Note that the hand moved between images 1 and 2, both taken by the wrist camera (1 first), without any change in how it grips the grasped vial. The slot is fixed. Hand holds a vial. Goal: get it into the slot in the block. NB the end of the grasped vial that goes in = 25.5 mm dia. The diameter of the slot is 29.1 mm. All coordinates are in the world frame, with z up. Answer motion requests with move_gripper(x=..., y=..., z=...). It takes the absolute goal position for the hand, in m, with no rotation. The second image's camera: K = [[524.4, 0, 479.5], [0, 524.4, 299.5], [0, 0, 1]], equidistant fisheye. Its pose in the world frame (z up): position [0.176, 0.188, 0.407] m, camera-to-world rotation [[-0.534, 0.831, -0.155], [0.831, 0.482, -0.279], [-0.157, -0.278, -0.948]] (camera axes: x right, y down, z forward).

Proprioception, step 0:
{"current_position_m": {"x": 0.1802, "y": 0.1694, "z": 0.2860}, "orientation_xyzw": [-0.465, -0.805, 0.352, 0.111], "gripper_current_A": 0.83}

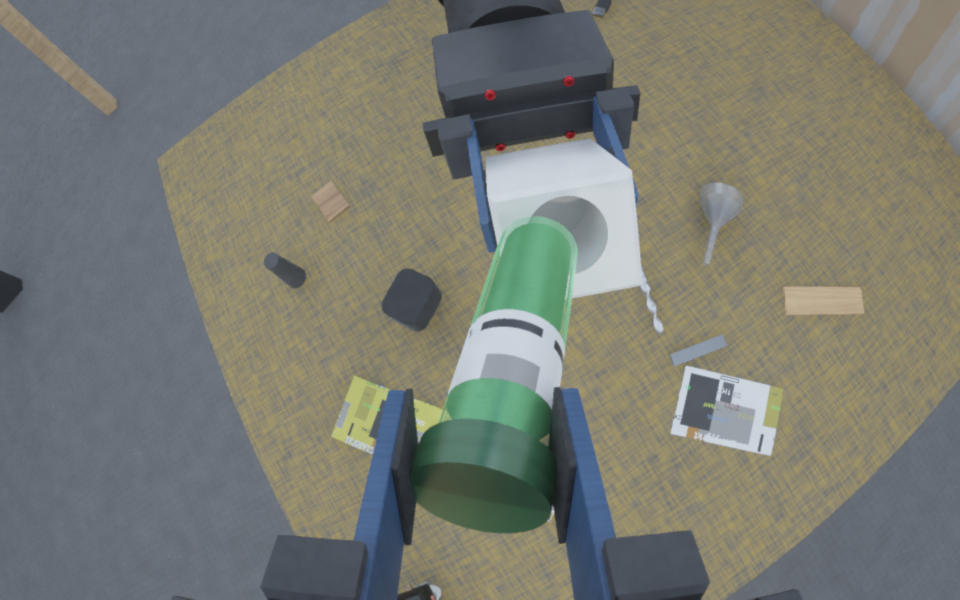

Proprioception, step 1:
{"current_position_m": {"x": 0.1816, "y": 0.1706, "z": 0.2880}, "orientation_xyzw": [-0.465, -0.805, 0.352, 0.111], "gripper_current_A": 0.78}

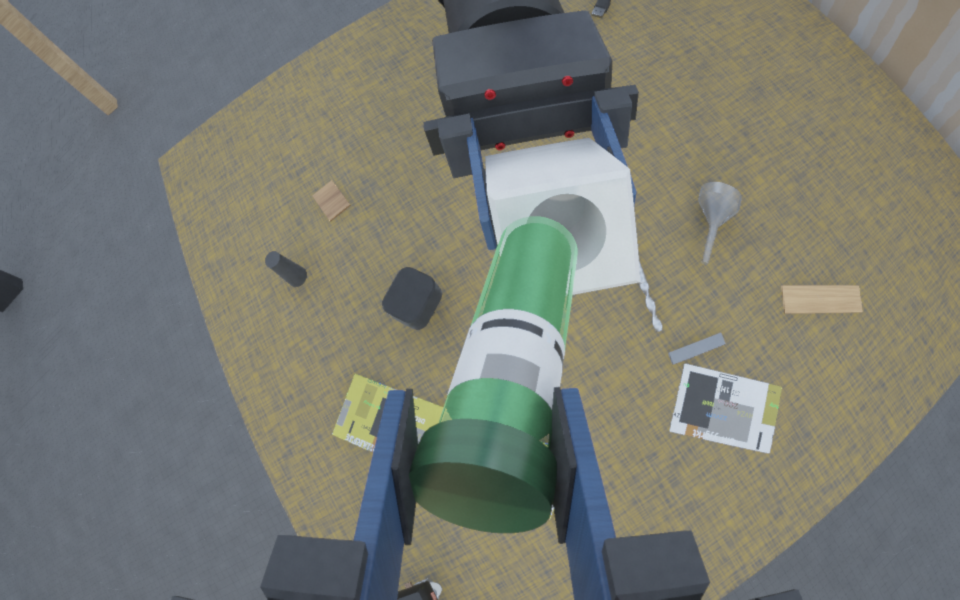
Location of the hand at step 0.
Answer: {"x": 0.1802, "y": 0.1694, "z": 0.2860}
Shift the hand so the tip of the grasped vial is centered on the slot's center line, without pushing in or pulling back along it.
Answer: move_gripper(x=0.1754, y=0.1797, z=0.2865)
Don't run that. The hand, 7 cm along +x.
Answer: move_gripper(x=0.2516, y=0.1706, z=0.2880)
